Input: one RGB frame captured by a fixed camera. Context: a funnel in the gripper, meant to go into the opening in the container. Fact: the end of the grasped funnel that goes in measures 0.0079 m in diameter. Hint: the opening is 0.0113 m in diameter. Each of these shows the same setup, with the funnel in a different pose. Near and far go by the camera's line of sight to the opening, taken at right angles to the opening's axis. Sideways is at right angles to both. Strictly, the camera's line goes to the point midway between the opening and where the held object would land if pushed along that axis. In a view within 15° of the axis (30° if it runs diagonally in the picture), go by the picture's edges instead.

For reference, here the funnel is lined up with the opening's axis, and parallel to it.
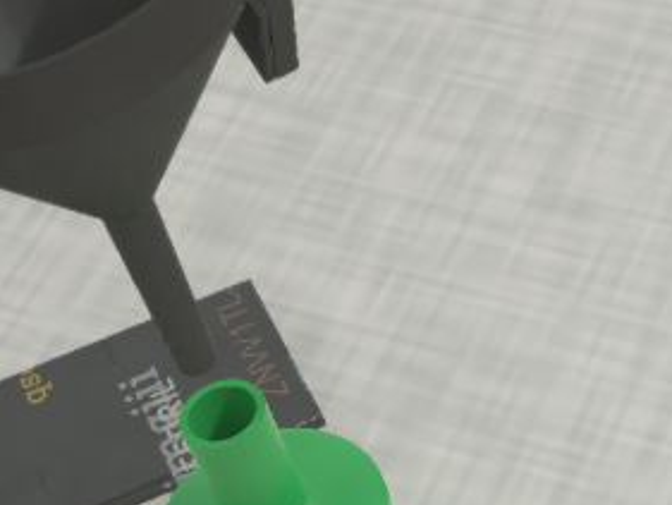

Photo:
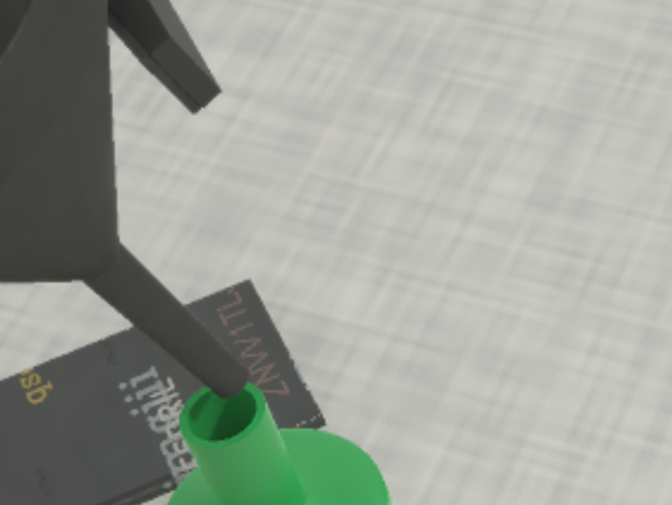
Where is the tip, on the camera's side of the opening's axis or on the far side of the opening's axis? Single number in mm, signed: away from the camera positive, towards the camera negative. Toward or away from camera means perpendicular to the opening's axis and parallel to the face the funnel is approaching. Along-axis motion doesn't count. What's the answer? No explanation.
+0.7
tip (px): [232, 381]
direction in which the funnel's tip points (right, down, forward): [0.48, 0.49, 0.72]

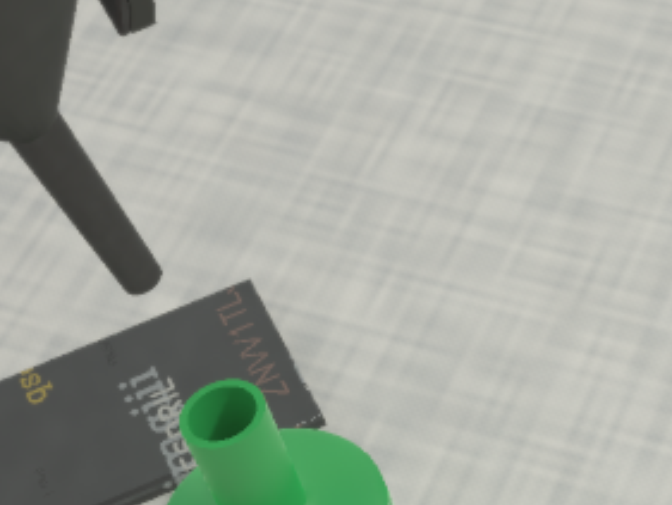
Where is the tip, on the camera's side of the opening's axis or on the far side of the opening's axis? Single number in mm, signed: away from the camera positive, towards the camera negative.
+5.5
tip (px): [142, 278]
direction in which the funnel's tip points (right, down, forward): [0.31, 0.55, 0.77]

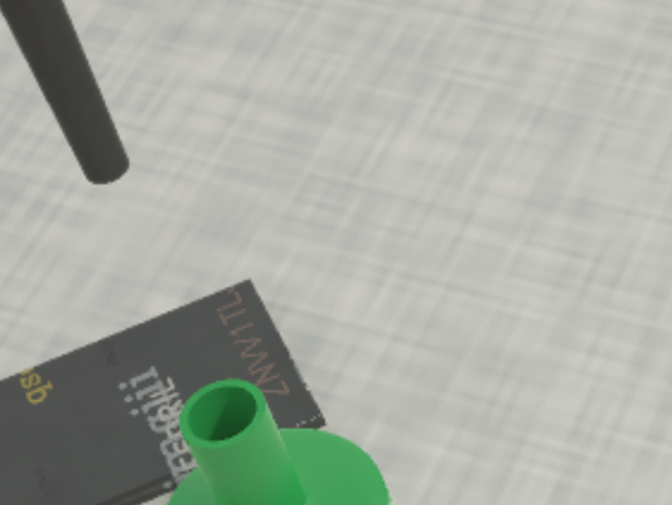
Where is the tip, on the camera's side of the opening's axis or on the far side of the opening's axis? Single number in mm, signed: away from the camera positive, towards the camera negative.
+1.7
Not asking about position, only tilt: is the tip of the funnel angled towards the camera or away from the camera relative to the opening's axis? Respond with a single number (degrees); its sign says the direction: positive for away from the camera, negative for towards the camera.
0
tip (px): [107, 168]
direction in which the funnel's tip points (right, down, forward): [0.18, 0.61, 0.77]
